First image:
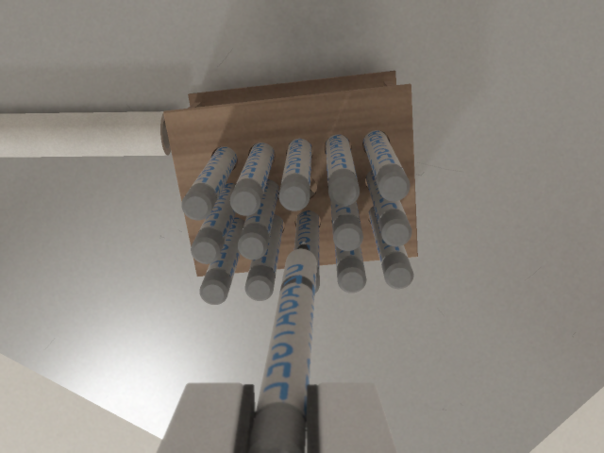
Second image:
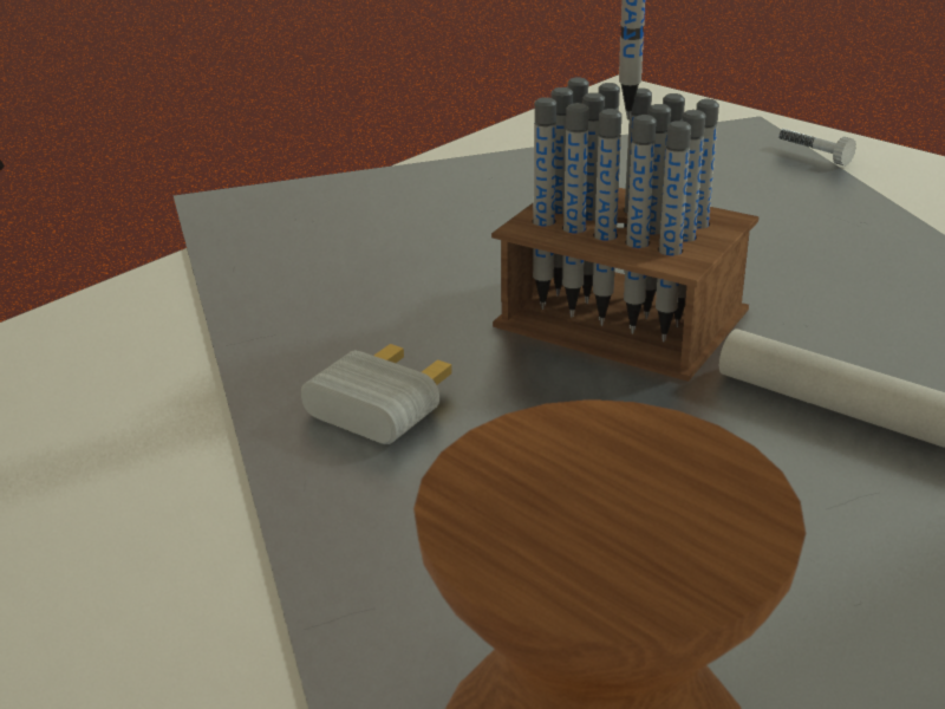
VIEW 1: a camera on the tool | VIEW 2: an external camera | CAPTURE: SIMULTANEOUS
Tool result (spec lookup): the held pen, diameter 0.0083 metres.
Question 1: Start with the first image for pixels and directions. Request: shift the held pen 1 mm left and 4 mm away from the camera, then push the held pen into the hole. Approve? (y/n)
No. That move goes the wrong way. Tilt the held pen's rear end 3° away from the camera, pivoting on its leading end. Move the held pen 1 mm left and 4 mm towards the camera. Then push it straight in.
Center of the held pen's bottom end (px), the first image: [304, 243]
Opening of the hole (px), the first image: [303, 188]
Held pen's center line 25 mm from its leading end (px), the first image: [299, 278]
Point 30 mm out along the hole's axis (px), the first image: [301, 218]
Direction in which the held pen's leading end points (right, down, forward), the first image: [0.05, -0.33, 0.94]
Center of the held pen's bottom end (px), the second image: [628, 119]
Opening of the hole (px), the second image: [620, 222]
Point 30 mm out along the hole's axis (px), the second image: [624, 149]
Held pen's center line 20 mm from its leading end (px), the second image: [630, 68]
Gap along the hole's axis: 40 mm
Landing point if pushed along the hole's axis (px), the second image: [623, 218]
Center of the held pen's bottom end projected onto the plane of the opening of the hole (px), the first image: [306, 197]
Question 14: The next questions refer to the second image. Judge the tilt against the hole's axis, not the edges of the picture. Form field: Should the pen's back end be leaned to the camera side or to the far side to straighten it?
The back end should be leaned 3° to the far side.
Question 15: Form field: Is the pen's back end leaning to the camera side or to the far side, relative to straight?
The back end leans 3° to the camera side.
